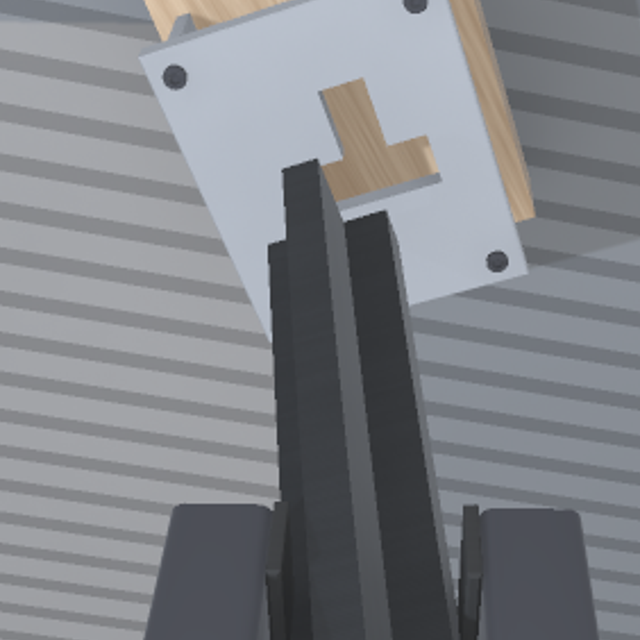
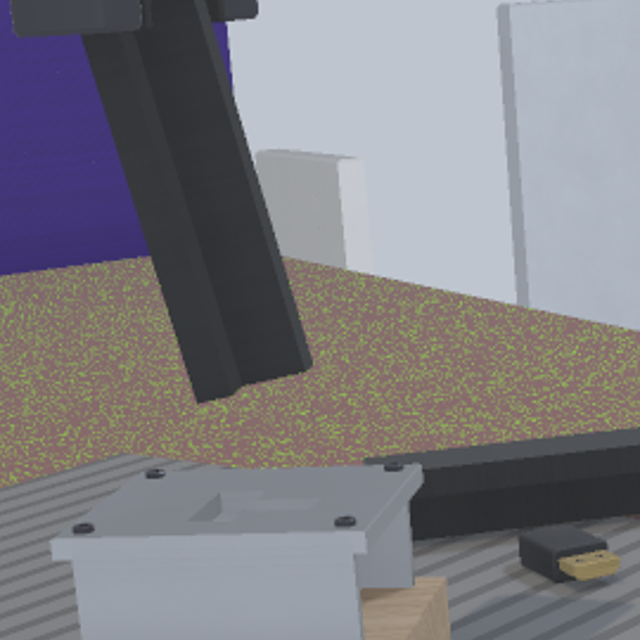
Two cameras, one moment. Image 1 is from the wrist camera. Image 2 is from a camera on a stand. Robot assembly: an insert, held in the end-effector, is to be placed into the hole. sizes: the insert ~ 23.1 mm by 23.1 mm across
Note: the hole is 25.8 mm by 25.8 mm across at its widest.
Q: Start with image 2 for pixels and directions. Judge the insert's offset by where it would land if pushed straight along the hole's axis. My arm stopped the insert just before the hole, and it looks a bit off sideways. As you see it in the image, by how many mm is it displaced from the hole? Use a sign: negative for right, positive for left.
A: -3.2 mm
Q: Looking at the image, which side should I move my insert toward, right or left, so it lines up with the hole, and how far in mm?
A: Left, 3.2 mm
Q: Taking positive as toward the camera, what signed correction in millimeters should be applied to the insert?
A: +5.9 mm
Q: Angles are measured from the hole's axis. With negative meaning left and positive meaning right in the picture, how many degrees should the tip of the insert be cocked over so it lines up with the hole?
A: -11°
